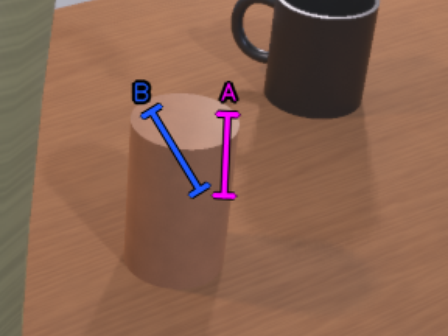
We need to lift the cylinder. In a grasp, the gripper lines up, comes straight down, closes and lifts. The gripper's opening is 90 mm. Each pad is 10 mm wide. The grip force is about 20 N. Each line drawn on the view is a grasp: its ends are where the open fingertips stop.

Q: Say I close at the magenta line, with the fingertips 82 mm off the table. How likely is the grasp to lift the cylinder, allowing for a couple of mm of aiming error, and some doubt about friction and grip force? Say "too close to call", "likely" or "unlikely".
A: unlikely
